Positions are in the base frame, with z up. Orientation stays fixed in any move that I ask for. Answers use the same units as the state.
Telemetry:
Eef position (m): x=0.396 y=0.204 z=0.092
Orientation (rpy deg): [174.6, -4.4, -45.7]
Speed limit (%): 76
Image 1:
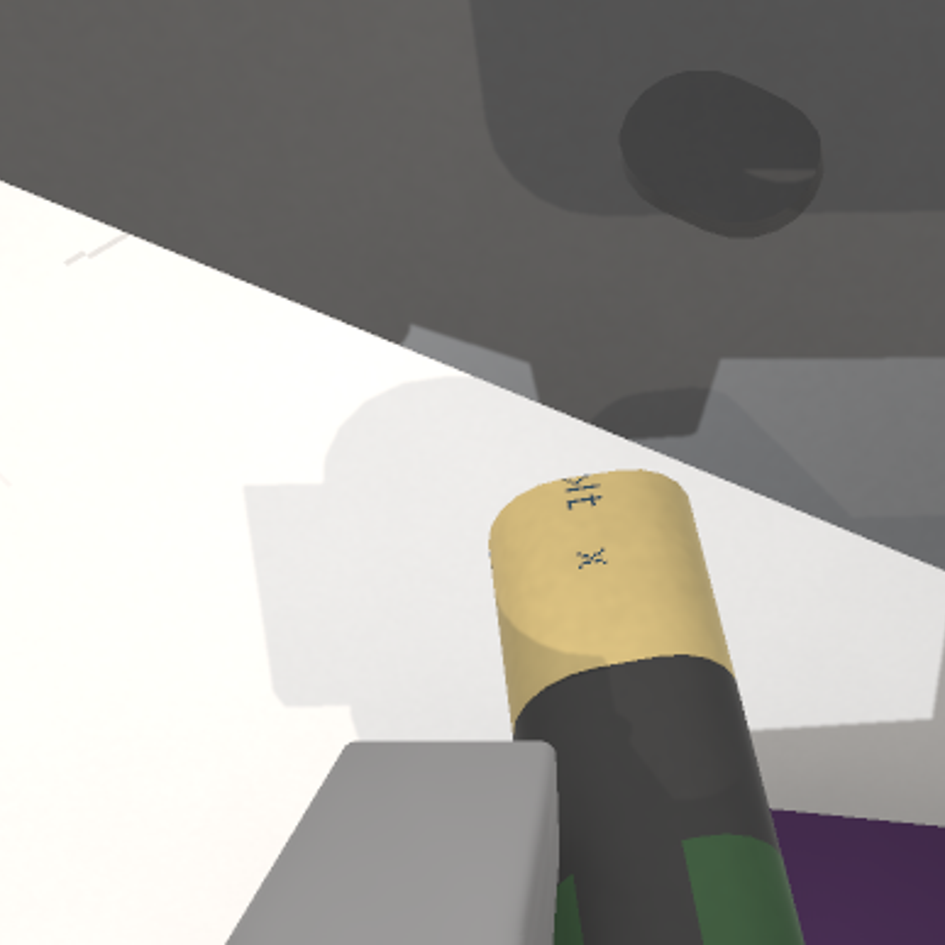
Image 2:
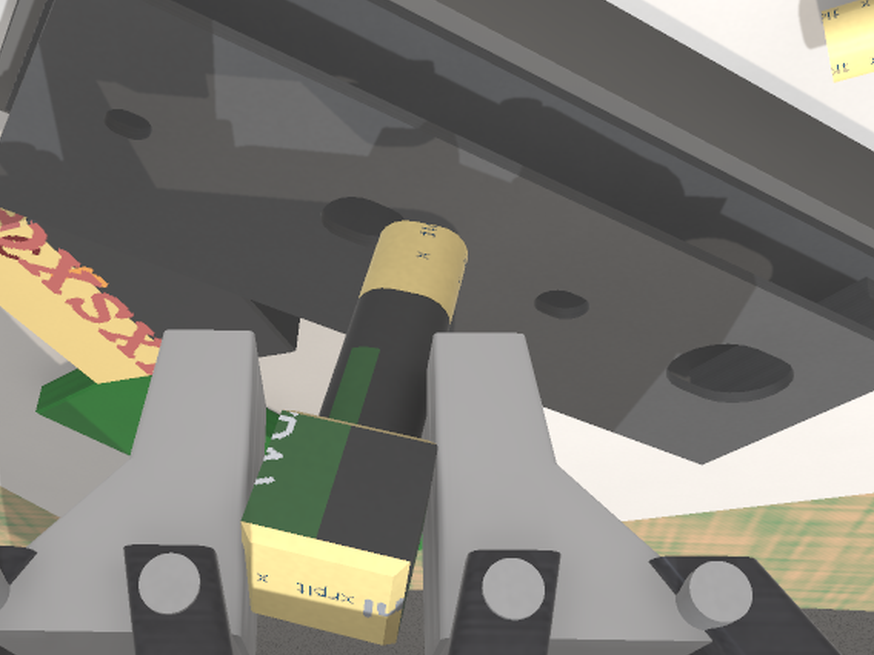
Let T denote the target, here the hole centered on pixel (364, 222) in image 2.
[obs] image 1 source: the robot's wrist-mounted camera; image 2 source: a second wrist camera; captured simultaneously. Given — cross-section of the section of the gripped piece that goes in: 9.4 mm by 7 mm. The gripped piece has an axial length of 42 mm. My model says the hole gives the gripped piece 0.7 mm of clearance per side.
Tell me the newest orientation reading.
[174.6, -4.4, -45.7]

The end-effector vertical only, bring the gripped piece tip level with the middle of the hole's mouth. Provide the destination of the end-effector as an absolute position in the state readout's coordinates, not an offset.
x=0.396 y=0.204 z=0.079
